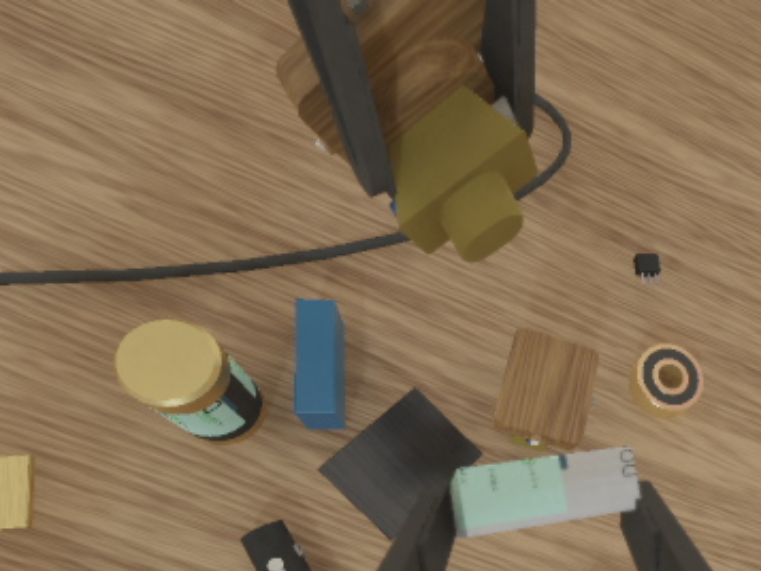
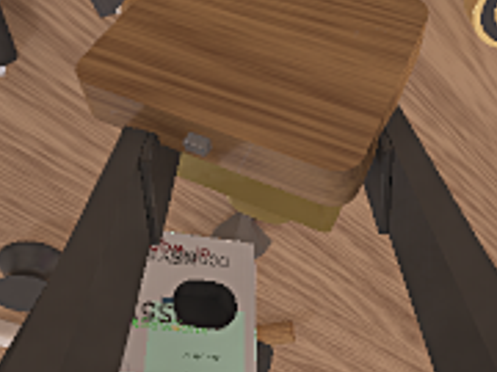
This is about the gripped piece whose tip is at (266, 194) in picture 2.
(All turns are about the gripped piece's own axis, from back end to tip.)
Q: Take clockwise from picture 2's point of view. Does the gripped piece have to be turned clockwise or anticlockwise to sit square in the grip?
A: anticlockwise
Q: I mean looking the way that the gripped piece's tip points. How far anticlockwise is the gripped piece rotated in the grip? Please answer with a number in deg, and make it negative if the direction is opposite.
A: -27
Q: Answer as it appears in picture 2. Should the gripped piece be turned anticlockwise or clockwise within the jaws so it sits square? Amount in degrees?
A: anticlockwise, 27°
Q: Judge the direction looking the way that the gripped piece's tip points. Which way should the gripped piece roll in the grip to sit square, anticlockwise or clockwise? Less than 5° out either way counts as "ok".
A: anticlockwise
